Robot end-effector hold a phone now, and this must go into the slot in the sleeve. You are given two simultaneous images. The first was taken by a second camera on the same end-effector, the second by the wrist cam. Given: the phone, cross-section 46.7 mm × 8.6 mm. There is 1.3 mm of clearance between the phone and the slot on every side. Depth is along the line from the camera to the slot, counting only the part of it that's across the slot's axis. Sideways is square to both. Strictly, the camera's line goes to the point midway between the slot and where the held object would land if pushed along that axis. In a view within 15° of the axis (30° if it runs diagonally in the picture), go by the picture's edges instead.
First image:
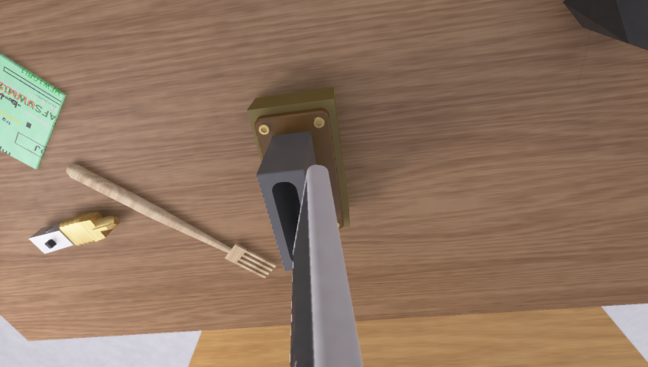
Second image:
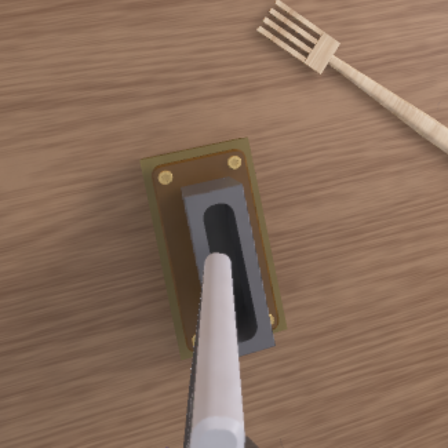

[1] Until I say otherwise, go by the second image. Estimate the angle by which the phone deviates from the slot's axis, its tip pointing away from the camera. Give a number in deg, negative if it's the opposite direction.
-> -2

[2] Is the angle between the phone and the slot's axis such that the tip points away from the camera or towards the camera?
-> Towards

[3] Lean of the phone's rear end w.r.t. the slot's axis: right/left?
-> Left

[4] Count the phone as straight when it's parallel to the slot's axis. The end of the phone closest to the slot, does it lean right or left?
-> It leans right.

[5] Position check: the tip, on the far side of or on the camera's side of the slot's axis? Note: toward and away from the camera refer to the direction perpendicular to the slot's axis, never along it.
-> Far side

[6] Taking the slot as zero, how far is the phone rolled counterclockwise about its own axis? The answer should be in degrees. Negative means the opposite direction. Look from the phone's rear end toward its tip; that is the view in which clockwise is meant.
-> -19

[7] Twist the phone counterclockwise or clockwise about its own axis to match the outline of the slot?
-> Counterclockwise

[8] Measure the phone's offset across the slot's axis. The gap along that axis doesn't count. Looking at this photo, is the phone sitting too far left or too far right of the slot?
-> It's sitting too far left.
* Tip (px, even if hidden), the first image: [309, 212]
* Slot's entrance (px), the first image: [293, 226]
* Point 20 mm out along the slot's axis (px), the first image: [287, 257]
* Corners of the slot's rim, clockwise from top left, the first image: [269, 183], [294, 180], [313, 262], [291, 264]
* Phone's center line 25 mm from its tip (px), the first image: [311, 251]
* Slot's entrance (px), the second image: [230, 272]
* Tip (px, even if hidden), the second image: [210, 321]
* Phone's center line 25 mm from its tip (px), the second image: [209, 354]
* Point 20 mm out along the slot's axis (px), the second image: [237, 287]
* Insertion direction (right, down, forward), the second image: [-0.22, 0.04, 0.98]
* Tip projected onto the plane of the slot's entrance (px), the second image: [208, 314]
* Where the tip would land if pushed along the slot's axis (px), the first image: [310, 203]

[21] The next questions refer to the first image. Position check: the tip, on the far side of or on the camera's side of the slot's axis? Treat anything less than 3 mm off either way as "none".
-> Camera's side

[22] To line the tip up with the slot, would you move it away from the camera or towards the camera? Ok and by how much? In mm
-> 15 mm away
